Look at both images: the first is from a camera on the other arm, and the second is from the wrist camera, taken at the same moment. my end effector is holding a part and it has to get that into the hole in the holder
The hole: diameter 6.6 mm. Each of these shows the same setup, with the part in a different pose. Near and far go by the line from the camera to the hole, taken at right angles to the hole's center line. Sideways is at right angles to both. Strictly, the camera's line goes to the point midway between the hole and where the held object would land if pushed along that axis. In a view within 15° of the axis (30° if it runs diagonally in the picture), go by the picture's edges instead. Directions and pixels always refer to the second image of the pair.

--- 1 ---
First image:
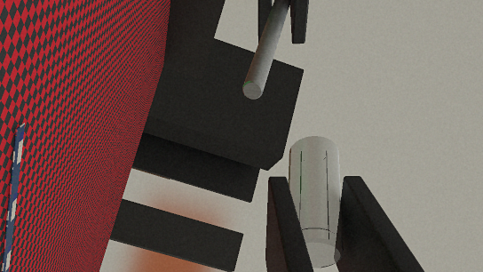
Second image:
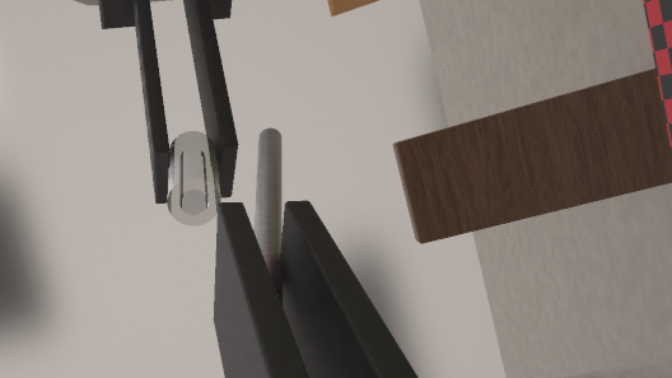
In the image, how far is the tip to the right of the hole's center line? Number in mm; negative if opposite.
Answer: 18.6
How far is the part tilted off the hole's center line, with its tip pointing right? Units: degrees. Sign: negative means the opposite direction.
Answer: 8
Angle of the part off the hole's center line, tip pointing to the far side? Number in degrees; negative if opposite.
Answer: -6
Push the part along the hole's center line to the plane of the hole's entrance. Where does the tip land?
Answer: [268, 132]

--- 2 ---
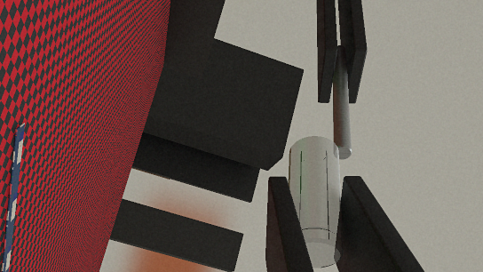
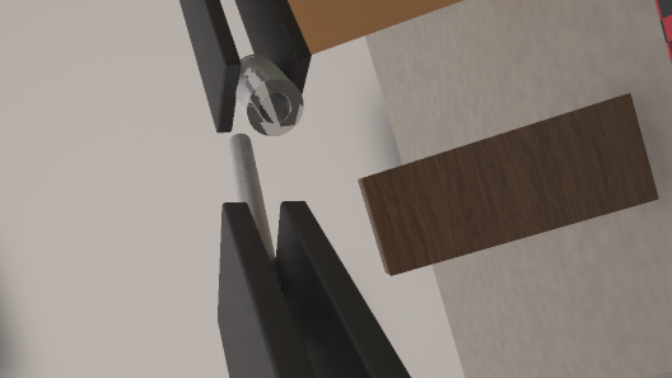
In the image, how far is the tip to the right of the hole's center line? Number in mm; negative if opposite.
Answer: -10.1
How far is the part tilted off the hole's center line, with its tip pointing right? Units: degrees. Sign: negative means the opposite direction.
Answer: 8
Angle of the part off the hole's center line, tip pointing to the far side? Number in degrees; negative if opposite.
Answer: -7
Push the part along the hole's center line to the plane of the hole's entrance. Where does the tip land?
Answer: [236, 135]
